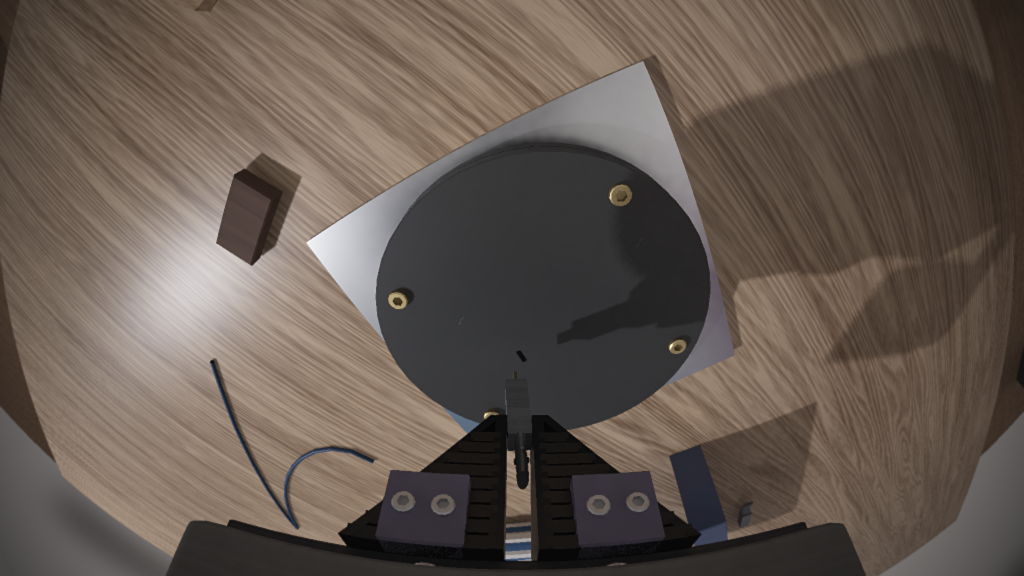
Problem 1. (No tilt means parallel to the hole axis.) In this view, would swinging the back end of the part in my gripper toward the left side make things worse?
No
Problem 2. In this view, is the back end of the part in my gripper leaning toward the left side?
No
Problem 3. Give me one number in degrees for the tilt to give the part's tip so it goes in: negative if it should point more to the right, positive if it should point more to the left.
-3°
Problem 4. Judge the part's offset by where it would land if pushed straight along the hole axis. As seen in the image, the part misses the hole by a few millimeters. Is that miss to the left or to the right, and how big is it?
To the left, 2.1 mm
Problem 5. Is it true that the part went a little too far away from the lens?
No
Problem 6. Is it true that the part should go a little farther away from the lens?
Yes
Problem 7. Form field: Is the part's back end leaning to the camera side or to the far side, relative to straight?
The back end leans 3° to the camera side.
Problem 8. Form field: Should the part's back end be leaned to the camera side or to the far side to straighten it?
The back end should be leaned 3° to the far side.
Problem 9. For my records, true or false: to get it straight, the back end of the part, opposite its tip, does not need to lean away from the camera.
False
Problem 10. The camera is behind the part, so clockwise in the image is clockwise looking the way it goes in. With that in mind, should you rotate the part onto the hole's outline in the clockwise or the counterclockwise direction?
Rotate it in the counterclockwise direction.
